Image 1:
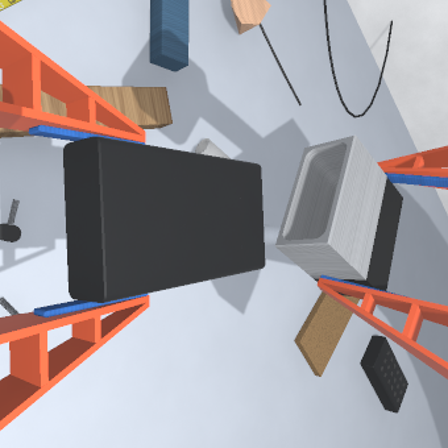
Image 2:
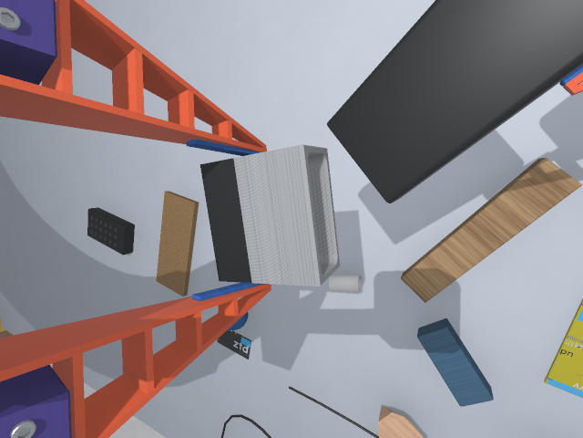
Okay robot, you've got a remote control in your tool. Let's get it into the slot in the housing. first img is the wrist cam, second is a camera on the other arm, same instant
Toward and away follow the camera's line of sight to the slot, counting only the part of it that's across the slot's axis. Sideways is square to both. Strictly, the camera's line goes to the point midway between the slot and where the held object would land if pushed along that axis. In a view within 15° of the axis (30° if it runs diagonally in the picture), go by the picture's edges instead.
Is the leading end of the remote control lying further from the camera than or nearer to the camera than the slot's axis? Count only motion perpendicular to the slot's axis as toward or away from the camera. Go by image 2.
further
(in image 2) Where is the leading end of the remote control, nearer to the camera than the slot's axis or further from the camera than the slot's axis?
further
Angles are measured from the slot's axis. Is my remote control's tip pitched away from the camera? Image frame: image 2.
Yes.
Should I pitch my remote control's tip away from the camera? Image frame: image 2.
No.
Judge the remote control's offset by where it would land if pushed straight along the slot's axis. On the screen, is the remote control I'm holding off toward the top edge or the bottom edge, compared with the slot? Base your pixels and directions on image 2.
top
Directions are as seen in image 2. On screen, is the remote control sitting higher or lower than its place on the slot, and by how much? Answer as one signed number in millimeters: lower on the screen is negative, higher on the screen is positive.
+20.2 mm
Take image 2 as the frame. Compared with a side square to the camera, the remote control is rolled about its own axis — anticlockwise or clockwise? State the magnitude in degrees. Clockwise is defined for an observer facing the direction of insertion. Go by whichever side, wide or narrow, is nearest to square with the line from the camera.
clockwise, 13°
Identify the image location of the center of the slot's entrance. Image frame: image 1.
(314, 190)
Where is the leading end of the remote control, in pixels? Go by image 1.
(246, 216)
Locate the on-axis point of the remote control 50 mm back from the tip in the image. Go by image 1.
(172, 218)
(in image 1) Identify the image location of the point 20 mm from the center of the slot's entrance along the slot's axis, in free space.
(289, 163)
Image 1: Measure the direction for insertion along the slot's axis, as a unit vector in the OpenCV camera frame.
[0.68, 0.51, 0.53]
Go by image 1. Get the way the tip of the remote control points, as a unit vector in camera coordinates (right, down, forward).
[0.64, -0.02, 0.77]
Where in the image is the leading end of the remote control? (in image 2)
(363, 161)
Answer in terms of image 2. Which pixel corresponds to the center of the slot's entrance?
(324, 212)
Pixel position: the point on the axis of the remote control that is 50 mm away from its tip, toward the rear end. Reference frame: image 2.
(467, 67)
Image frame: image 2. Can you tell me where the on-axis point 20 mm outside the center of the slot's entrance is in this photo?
(372, 209)
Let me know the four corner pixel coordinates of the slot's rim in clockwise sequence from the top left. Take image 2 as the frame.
(306, 151), (326, 153), (338, 262), (321, 278)
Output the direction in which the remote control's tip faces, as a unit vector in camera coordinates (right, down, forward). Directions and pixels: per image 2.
[-0.58, 0.54, 0.60]
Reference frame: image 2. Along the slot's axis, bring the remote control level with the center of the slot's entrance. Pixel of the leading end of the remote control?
(335, 165)
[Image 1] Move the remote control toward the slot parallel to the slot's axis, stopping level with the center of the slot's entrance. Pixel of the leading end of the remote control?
(264, 231)
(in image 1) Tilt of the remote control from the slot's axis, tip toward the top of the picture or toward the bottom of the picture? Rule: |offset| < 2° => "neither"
up
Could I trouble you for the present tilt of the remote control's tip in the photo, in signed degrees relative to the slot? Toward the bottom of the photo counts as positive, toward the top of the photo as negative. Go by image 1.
-18°
